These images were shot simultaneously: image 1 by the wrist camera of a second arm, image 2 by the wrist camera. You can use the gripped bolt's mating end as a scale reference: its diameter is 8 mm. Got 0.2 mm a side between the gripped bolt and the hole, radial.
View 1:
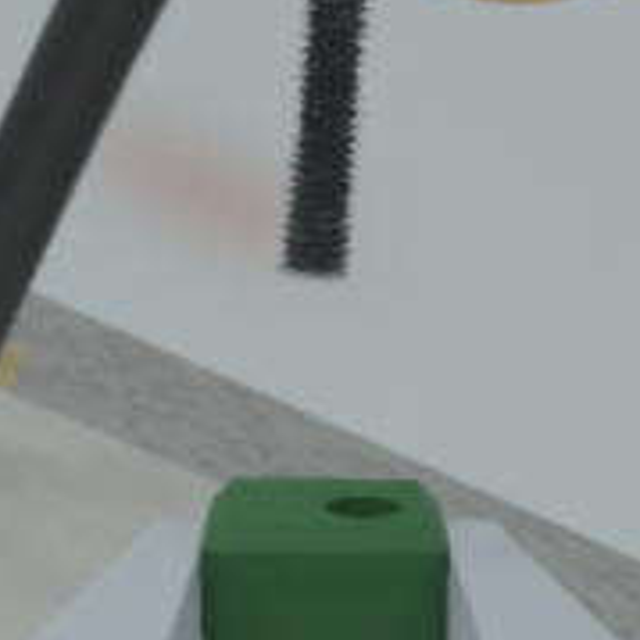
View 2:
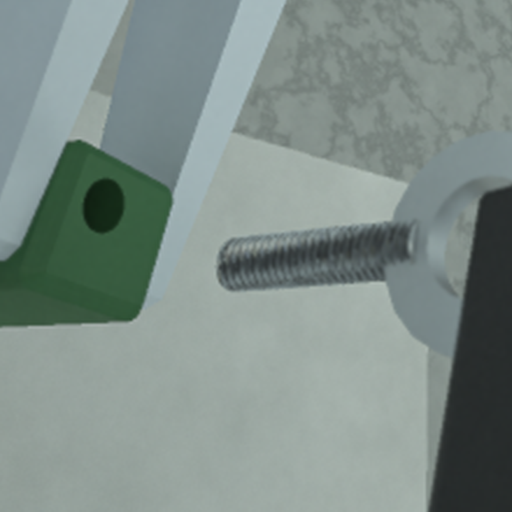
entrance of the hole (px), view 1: (363, 506)
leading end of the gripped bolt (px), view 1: (313, 275)
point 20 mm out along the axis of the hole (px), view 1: (365, 316)
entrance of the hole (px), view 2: (104, 205)
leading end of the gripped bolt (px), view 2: (233, 264)
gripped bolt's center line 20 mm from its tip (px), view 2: (345, 254)
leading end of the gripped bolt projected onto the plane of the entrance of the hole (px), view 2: (110, 272)
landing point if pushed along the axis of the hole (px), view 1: (312, 485)

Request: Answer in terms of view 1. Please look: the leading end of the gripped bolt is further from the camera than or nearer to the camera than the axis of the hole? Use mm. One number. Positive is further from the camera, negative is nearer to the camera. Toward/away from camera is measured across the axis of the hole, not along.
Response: +8.9

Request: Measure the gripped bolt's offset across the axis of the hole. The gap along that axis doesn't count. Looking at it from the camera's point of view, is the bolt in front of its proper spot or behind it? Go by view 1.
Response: behind

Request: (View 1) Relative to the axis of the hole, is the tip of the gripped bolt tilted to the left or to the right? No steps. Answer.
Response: left

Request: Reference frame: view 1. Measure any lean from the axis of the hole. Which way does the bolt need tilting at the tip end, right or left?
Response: Right

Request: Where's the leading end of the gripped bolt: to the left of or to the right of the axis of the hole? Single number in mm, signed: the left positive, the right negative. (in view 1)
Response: +5.4

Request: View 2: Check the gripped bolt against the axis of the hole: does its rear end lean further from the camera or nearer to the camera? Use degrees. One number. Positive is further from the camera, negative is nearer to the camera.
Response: -5

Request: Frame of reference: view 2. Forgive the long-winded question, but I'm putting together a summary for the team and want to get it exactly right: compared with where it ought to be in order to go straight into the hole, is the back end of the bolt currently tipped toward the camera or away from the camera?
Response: Toward
